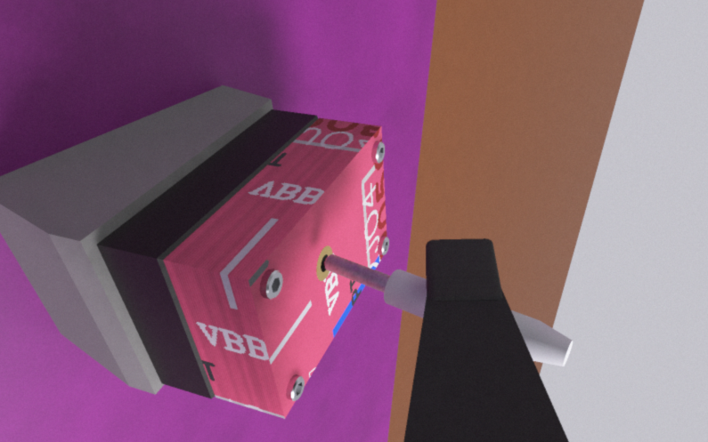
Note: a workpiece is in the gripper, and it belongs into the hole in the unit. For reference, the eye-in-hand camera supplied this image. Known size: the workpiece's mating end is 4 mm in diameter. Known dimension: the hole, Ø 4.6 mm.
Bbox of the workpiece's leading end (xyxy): [324, 255, 331, 267]
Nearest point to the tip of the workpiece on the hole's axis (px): [341, 267]
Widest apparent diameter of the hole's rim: 18 px
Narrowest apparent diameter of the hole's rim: 7 px
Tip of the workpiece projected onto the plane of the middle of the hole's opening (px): [309, 257]
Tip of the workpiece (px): [328, 261]
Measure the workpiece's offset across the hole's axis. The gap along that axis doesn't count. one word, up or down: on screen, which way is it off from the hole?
up
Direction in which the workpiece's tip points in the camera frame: [-0.86, -0.30, 0.42]
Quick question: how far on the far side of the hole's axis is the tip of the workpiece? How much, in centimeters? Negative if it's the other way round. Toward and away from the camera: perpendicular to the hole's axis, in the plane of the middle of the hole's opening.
-0.92
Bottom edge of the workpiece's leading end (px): [326, 267]
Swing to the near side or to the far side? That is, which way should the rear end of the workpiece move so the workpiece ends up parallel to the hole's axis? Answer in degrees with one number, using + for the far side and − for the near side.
+9
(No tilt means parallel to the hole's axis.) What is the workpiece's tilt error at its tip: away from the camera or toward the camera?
The tip is off by 9° away from the camera.
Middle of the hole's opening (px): [324, 263]
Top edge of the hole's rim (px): [326, 254]
